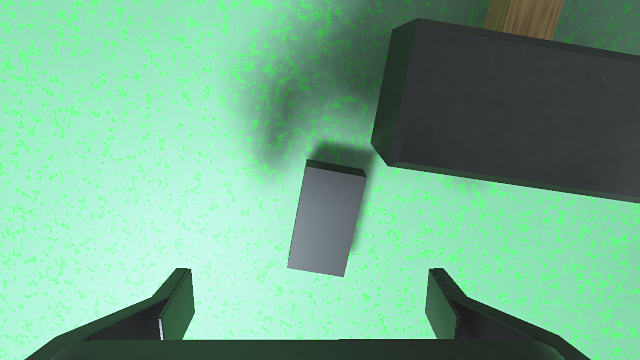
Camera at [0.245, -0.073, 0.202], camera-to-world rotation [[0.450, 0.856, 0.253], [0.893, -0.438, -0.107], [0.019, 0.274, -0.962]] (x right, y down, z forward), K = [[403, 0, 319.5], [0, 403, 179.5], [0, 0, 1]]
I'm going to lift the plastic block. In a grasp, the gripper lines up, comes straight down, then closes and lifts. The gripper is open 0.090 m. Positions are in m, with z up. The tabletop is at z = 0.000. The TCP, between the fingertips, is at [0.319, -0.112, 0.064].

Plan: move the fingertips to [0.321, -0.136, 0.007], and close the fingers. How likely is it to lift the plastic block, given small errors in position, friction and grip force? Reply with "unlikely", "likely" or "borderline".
borderline

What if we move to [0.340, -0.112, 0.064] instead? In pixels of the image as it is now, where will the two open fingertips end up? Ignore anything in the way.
[221, 331] and [446, 331]

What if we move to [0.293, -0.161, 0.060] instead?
[53, 284] and [284, 284]
